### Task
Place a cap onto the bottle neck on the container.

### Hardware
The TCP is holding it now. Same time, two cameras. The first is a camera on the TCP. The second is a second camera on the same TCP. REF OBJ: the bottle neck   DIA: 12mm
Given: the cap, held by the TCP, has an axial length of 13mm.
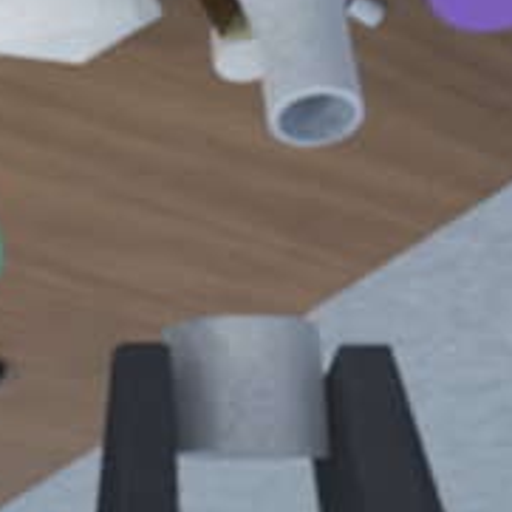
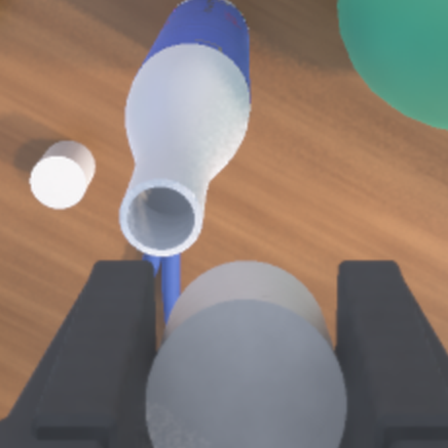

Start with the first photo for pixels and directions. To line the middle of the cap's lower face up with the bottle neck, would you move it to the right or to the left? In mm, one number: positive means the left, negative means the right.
-12.2

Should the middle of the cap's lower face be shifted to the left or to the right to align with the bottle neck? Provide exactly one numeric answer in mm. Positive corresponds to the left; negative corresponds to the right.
-12.2

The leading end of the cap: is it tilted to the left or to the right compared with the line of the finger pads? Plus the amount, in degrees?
0°

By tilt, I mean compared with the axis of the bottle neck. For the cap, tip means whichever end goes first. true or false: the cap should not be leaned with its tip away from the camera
false

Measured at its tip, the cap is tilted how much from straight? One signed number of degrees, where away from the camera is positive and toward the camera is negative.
-16°

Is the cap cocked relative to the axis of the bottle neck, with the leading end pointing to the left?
No

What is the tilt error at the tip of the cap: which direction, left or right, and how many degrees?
Right, 3°
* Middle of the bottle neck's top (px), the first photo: [316, 118]
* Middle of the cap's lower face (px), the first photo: [240, 328]
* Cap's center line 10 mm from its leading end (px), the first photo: [246, 421]
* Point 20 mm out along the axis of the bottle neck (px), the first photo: [340, 252]
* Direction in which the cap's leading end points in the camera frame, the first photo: [0.00, -0.93, 0.36]
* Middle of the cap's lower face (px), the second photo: [246, 344]
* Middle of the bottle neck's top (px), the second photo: [160, 218]
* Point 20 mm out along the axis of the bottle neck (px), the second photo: [140, 299]
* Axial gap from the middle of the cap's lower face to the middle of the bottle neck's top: 29.3 mm
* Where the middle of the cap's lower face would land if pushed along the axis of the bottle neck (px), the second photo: [246, 213]
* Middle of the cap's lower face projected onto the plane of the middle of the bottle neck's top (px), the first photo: [219, 122]
